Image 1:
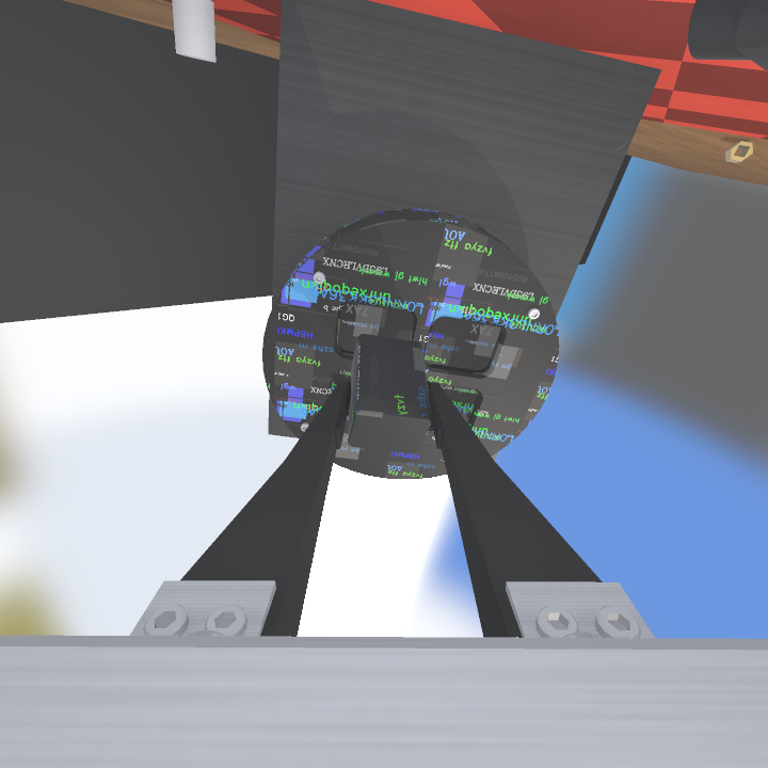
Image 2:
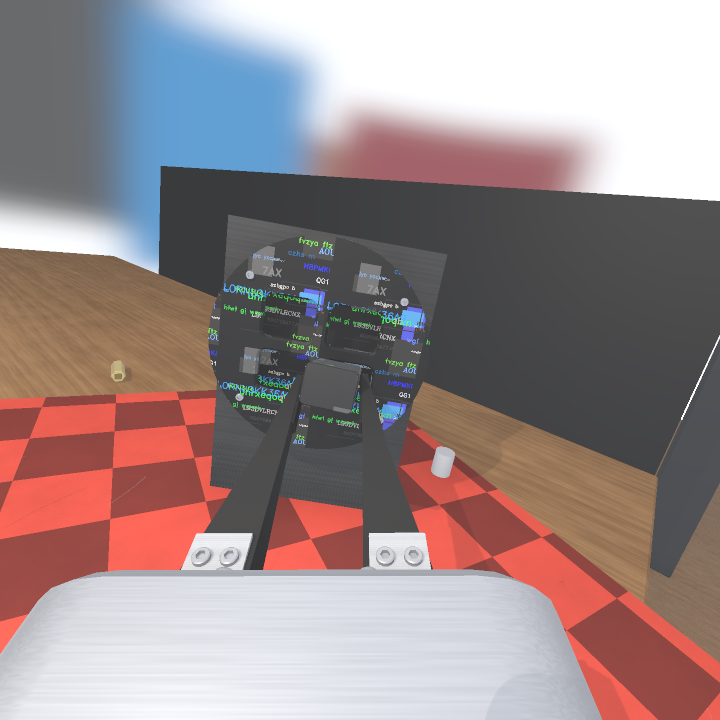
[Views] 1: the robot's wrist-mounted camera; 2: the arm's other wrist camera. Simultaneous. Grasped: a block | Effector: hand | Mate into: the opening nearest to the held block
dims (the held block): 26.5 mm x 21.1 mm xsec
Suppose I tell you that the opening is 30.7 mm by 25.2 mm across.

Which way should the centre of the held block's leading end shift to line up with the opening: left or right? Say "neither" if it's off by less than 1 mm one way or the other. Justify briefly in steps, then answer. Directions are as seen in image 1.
Leading end at x=386, y=356, opening at x=374, y=334
Gap along the axis ≈ 9.4 mm
Pushed straight in, it lands at x=385, y=346
Its miss has a component of 10.9 px right
Scale that way ≈ 2.33 px/mm
Offset = 10.9 / 2.33 = 4.7 mm
=> Left
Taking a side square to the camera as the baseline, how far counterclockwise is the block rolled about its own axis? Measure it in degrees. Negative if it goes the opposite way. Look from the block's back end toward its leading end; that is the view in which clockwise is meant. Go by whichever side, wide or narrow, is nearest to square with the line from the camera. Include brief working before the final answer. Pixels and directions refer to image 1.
Across its leading end, its midline runs from x=355, y=352 to x=415, y=360
Square to the camera, that would run from x=355, y=357 to x=416, y=355
So it's rolled about 14° clockwise
=> -14
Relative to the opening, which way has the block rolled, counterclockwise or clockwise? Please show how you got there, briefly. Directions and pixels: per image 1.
Across its leading end, its midline runs from x=355, y=352 to x=415, y=360
Matched to the opening, that would run from x=355, y=352 to x=416, y=359
So it's rolled about 2° clockwise
=> Clockwise
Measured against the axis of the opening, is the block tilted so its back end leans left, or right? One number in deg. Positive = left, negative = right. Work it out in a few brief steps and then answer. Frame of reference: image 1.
Leading end at x=386, y=356
30 mm back along its center line: x=388, y=412
If it were straight, that would be at x=386, y=397
The difference has a component of 1.4 px right
At about 2.79 px/mm, that's 1.4 / 2.79 = 0.5 mm
Its back end leans asin(0.5 / 30) = 1° that way, so its leading end points left
=> -1
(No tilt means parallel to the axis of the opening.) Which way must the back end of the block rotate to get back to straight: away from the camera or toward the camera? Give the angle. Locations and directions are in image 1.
Toward the camera, 14°
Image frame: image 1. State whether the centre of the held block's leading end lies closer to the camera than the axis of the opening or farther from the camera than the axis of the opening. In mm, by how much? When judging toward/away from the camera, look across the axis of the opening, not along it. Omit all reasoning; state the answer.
Farther, 5.6 mm
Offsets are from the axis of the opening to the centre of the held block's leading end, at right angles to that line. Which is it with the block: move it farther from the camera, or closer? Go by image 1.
Move it closer to the camera, 5.6 mm.
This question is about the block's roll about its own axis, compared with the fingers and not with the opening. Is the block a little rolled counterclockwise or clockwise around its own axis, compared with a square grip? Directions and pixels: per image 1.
Clockwise
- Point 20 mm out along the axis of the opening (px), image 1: x=374, y=356
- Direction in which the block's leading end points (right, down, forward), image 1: [-0.02, -0.73, 0.69]
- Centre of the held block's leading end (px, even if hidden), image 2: x=336, y=379
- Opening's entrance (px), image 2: x=345, y=382
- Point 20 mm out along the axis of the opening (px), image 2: x=343, y=395
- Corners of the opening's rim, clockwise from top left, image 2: x=323, y=359, x=373, y=367, x=366, y=405, x=317, y=397
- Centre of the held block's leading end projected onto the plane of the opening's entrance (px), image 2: x=337, y=374
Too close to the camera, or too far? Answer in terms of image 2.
Too close.
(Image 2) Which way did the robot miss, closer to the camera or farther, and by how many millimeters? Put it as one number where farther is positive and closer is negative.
-4.7 mm
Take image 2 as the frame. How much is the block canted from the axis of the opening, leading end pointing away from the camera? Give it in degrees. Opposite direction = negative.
14
